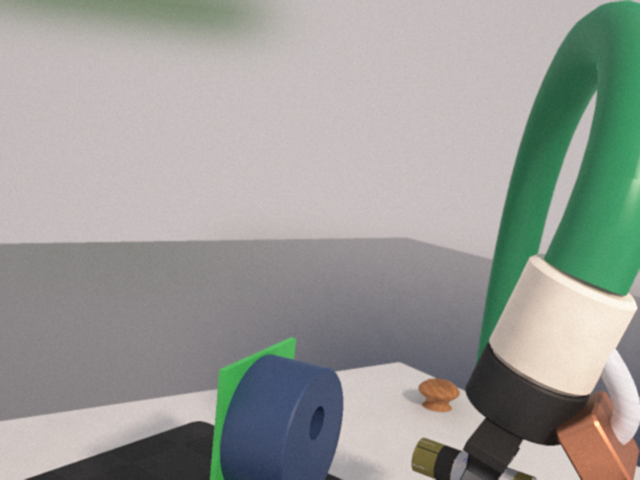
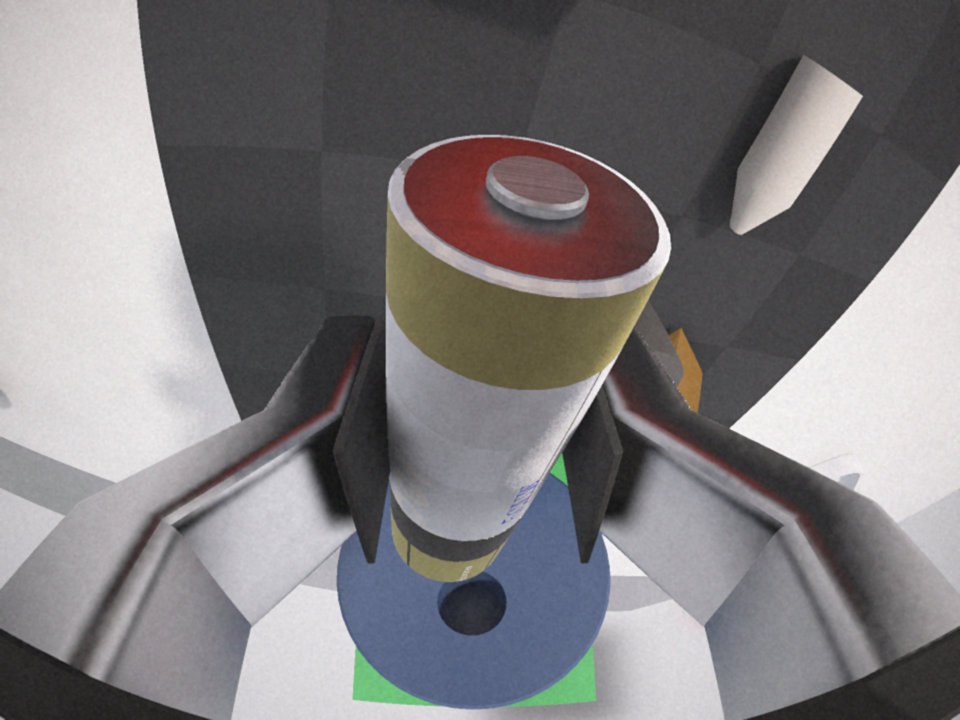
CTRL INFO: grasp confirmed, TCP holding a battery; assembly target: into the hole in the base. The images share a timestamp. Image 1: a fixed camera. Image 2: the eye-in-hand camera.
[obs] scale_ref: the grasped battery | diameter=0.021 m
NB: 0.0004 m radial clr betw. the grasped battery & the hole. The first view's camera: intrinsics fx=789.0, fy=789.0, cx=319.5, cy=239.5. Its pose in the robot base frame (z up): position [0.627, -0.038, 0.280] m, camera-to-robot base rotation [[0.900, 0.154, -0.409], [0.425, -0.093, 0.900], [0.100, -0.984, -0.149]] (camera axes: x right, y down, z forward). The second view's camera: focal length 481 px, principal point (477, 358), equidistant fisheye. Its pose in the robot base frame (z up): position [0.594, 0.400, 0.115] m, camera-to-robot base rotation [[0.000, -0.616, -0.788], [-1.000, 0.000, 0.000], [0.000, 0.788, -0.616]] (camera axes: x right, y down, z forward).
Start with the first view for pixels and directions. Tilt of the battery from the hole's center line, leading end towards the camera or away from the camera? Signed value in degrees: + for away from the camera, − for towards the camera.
7
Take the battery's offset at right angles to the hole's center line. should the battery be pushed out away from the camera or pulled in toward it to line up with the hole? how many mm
pulled in toward the camera, 4.9 mm
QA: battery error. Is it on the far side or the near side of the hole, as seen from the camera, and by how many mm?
Far side, 4.9 mm
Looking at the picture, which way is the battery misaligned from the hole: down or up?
Down
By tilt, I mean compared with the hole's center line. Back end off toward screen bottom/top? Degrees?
Toward screen bottom, 4°
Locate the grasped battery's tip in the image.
(418, 454)
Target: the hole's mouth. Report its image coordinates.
(316, 422)
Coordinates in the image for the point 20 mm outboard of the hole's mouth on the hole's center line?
(345, 430)
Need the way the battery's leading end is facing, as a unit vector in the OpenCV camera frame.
[-0.83, -0.19, 0.53]
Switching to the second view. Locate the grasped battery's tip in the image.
(447, 529)
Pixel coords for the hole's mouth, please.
(471, 602)
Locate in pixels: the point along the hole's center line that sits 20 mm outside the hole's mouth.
(471, 591)
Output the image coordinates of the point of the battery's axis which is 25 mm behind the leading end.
(462, 473)
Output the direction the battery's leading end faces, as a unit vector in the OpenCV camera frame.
[-0.14, 0.63, 0.77]
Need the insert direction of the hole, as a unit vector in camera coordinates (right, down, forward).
[0.00, 0.62, 0.79]
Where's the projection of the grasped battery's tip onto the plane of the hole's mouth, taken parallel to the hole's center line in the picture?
(459, 591)
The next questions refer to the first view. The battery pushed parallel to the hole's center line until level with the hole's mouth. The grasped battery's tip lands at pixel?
(319, 426)
